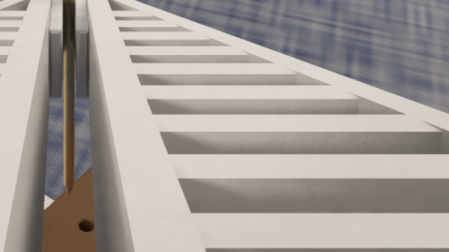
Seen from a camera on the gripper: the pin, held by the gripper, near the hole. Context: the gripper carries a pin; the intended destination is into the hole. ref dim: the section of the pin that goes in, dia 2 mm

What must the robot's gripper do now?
Swing the pin's tail end 2.9° to the right, pivoting on its lower end. Shift the pin 4 mm to the right and 4 mm toward the viewer. Then push it straight in.
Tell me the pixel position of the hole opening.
(86, 225)
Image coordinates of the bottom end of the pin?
(69, 194)
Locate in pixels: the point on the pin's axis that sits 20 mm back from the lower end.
(69, 114)
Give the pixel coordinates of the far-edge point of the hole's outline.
(86, 219)
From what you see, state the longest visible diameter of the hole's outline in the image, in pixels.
15 px
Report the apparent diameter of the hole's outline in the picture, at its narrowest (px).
11 px
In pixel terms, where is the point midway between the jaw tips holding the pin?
(69, 20)
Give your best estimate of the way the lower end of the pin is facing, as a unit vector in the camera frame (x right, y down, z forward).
[0.00, 0.84, 0.54]
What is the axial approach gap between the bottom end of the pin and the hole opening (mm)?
4 mm
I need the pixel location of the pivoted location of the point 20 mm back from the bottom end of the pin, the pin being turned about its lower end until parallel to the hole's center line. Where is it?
(74, 115)
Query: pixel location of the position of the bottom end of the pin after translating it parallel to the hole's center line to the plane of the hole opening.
(68, 208)
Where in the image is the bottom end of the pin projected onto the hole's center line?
(87, 211)
